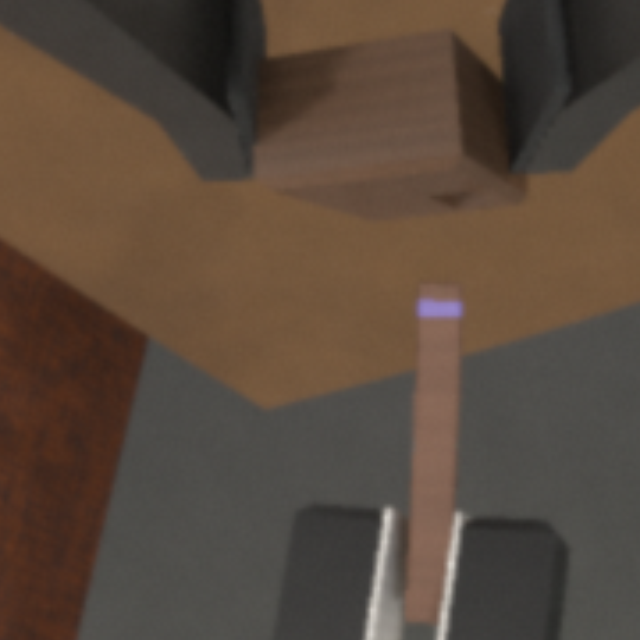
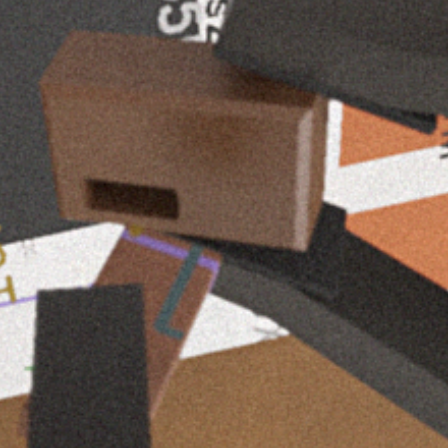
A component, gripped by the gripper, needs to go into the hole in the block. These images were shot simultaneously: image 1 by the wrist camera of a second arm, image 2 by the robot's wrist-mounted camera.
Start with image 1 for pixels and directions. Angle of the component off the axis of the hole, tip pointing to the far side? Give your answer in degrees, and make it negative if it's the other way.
-1
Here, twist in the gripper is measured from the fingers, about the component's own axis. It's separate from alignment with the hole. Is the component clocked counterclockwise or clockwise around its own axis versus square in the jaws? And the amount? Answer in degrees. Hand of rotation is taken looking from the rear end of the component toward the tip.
14 degrees clockwise
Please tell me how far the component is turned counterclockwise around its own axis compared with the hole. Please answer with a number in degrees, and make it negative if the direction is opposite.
-14
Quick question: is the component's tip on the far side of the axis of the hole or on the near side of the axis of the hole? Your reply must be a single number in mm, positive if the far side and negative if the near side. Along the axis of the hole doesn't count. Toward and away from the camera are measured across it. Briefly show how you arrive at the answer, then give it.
Image 1: tip at (442, 285), hole at (463, 200)
Image 2: tip at (170, 250), hole at (130, 199)
Let g be the gap along the axis, d the offset away from image 1's camera, and s the offset to the right in image 1
s ≈ -3.6 mm
In image 1 it looks 10.4 mm out along the axis: 0.99 g + 0.14 d = 10.4
In image 2 it looks 8.6 mm across the axis (right is positive): -0.98 d + 0.19 s = 8.6
Solving: g = 11.8 mm, d = -9.5 mm
Answer: -9.5
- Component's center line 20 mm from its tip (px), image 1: (436, 442)
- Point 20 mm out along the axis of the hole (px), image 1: (473, 347)
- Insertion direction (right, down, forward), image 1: [-0.05, -0.97, 0.23]
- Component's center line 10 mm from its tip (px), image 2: (150, 291)
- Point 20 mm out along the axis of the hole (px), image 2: (88, 283)
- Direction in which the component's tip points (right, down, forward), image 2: [0.33, -0.66, 0.67]
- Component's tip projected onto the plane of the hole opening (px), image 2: (192, 201)
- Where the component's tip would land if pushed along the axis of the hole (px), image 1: (435, 192)
